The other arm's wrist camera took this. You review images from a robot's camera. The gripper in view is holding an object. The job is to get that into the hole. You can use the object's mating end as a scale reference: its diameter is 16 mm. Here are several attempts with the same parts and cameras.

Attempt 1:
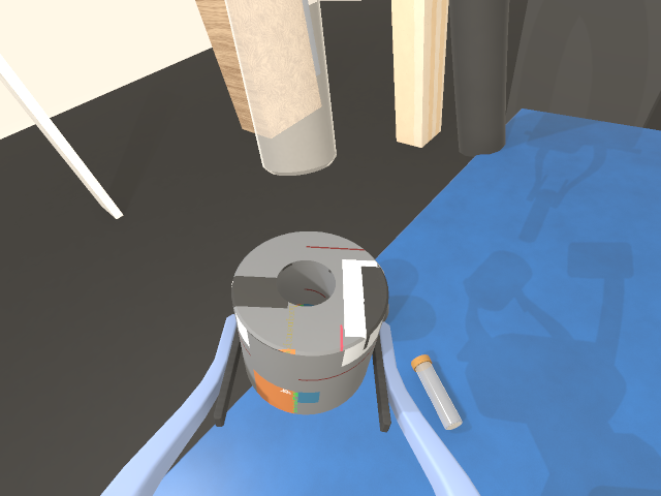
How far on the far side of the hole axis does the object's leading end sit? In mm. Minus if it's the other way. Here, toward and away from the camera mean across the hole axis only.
5

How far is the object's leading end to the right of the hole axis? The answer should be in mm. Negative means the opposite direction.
-2

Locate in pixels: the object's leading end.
(300, 163)

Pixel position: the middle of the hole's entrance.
(306, 281)

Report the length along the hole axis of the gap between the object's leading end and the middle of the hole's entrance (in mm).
35 mm

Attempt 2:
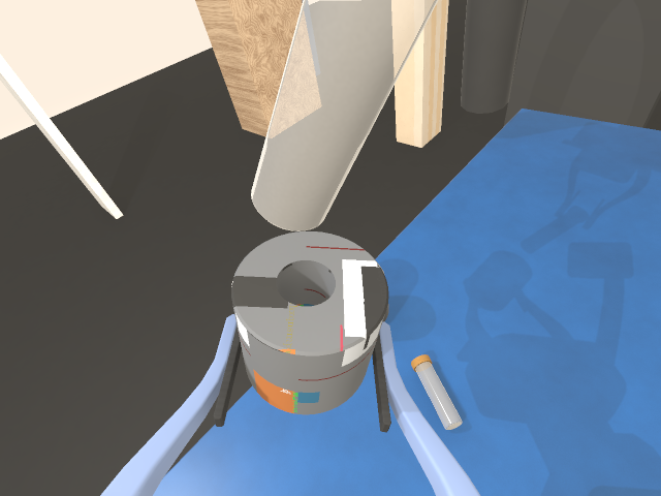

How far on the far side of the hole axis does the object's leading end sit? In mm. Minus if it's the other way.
-4

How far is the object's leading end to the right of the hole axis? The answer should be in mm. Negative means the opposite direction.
-4

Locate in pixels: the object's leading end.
(288, 204)

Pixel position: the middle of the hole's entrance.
(306, 281)

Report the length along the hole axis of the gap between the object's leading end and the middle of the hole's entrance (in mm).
30 mm

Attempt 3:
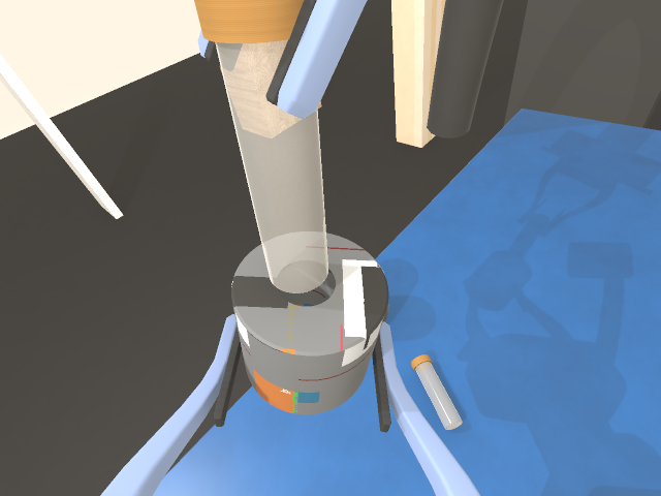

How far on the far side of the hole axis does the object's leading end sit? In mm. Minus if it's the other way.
0

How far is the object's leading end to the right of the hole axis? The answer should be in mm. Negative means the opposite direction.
-2

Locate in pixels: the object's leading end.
(299, 273)

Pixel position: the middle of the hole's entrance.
(306, 281)

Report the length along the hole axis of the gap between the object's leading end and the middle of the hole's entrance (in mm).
3 mm

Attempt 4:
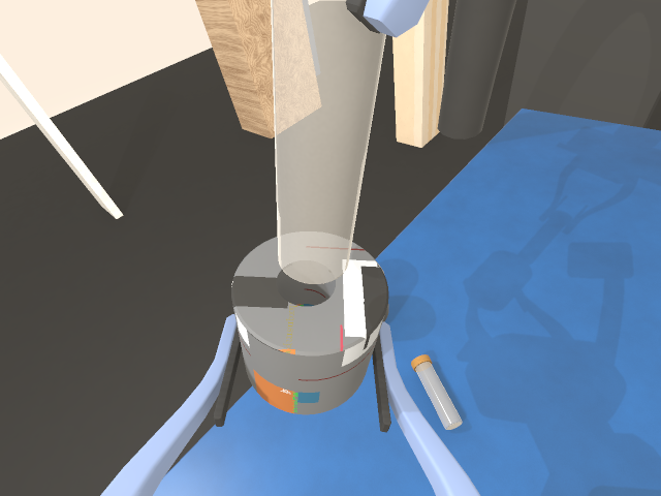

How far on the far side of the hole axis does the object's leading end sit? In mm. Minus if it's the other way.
-7

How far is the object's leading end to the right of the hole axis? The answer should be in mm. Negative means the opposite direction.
2

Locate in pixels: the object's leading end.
(313, 260)

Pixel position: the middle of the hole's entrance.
(306, 281)

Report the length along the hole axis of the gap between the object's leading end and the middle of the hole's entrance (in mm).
17 mm

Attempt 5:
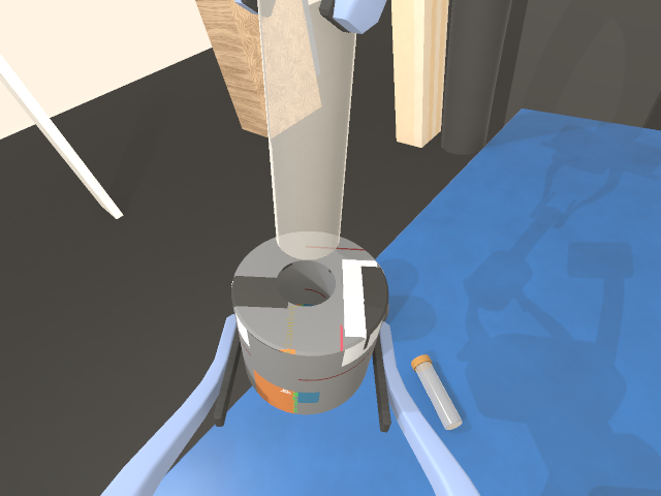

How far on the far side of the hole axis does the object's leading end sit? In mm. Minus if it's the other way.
3

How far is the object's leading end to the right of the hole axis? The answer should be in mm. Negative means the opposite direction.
0

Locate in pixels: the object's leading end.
(308, 240)

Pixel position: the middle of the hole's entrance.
(306, 281)

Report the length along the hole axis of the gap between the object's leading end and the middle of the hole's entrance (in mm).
13 mm

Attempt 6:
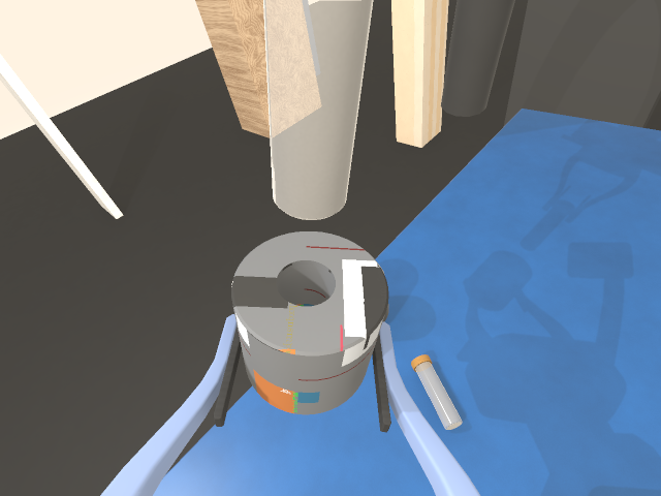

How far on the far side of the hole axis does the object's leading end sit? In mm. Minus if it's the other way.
0

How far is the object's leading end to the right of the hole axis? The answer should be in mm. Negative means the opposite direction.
0

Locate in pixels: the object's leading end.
(309, 198)

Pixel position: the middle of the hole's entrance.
(306, 281)

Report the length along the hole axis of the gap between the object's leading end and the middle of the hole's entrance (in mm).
29 mm

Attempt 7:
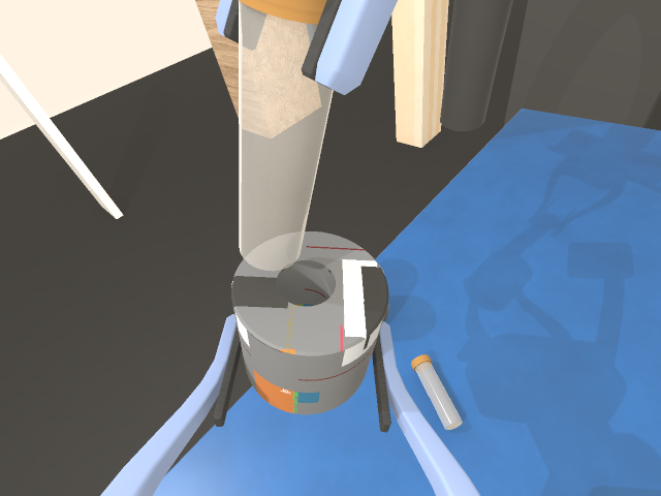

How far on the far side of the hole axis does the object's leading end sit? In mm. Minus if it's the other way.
4

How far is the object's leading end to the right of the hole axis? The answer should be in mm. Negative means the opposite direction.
-10

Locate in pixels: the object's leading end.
(270, 248)

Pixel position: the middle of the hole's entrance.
(306, 281)

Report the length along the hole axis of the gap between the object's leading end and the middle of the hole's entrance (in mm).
9 mm

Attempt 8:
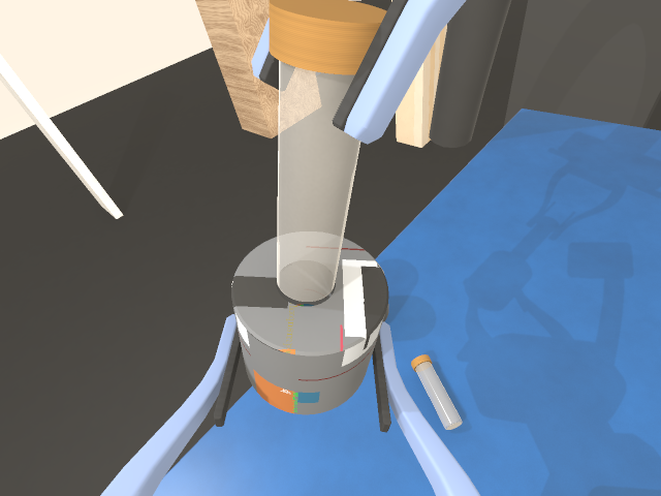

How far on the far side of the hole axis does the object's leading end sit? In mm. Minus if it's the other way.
0

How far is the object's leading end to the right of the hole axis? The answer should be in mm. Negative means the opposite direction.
0

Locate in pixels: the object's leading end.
(305, 281)

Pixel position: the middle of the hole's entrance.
(306, 281)

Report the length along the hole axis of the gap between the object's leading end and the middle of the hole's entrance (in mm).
0 mm
